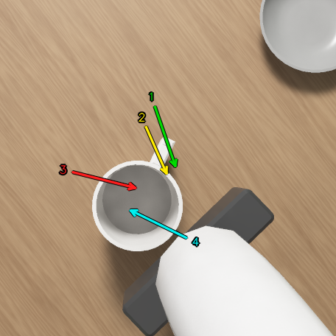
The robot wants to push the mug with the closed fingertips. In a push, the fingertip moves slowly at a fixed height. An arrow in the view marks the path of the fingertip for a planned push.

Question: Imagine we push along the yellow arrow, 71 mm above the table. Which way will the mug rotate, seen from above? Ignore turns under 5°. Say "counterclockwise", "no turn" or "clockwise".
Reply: clockwise
